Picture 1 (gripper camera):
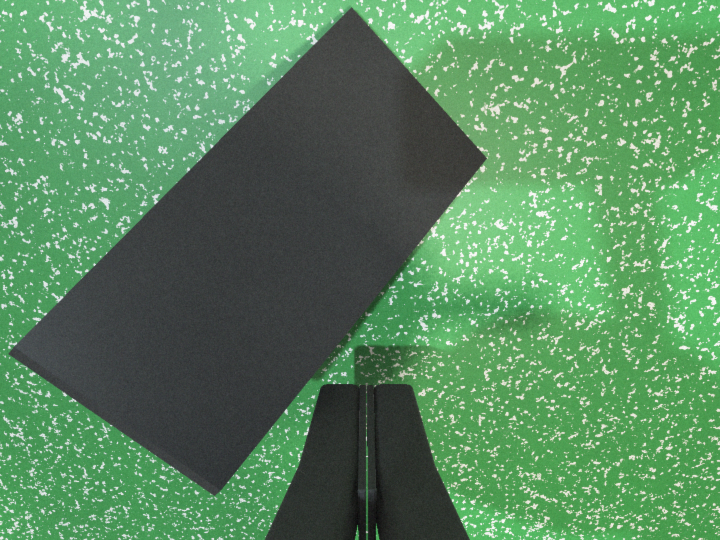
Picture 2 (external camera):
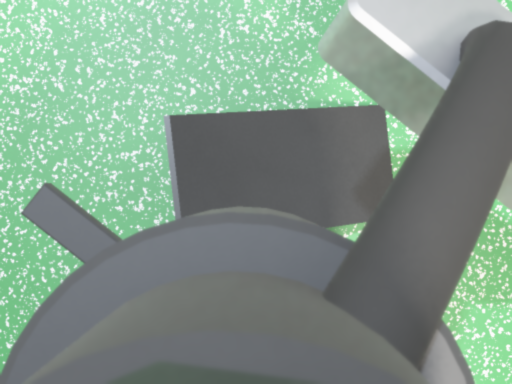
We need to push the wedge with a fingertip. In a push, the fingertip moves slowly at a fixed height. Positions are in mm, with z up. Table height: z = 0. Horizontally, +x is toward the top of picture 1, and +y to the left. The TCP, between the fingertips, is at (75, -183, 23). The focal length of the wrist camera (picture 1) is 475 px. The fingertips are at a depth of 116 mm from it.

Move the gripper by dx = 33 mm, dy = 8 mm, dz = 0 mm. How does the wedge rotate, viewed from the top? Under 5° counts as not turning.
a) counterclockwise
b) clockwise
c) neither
a

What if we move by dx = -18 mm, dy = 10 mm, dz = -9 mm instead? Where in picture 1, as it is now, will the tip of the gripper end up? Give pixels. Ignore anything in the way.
(331, 443)
